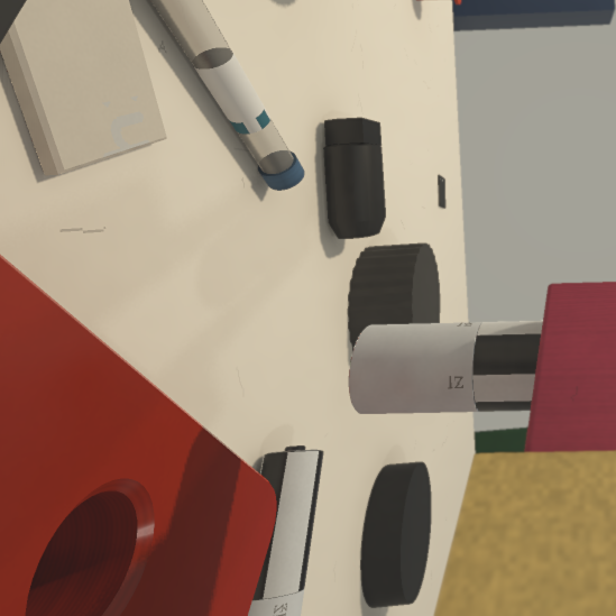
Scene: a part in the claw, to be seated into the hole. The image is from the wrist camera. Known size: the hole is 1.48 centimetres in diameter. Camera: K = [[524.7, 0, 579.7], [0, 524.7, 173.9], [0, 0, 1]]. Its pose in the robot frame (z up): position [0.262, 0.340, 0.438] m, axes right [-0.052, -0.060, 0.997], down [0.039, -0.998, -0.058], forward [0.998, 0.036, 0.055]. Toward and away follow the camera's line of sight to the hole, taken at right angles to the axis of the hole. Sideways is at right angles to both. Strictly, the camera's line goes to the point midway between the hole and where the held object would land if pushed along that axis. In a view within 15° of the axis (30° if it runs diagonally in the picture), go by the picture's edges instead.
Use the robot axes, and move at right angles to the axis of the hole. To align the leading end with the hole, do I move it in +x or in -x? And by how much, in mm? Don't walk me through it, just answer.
-x, 26 mm
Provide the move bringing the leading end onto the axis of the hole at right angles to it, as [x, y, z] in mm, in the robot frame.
[-26.2, -12.4, 0.0]
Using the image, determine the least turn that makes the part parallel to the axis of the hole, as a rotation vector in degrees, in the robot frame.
[-2, 5, 0]
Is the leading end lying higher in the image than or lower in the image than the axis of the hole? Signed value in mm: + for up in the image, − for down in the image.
22
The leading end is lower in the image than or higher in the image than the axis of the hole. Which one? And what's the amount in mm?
higher, 22 mm
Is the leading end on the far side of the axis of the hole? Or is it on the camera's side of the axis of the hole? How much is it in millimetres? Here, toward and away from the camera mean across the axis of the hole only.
far side, 19 mm
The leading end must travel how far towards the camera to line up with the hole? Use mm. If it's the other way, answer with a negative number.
19
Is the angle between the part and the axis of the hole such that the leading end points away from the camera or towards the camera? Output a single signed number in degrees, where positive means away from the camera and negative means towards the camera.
4
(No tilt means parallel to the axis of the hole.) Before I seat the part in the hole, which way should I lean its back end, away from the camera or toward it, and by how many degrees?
Away from the camera, by 4 degrees.
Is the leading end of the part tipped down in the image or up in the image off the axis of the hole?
up
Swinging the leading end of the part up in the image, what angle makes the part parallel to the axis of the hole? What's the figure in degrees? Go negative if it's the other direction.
-3
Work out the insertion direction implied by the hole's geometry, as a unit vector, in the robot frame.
[0.00, 0.00, -1.00]
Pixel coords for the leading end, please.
(366, 368)
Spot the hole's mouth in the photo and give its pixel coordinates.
(98, 562)
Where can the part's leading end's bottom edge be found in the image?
(359, 414)
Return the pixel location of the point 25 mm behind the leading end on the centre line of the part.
(512, 365)
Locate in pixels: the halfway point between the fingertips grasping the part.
(592, 347)
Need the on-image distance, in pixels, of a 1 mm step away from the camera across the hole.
7.1
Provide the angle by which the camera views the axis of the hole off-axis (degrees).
54°
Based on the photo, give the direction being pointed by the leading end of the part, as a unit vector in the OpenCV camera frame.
[-1.00, 0.03, 0.03]
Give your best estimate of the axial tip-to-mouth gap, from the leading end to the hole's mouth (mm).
22 mm
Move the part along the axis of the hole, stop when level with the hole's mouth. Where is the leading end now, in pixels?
(230, 378)
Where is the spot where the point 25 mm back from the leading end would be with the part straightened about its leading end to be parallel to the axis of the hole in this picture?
(513, 357)
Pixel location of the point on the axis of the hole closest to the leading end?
(293, 544)
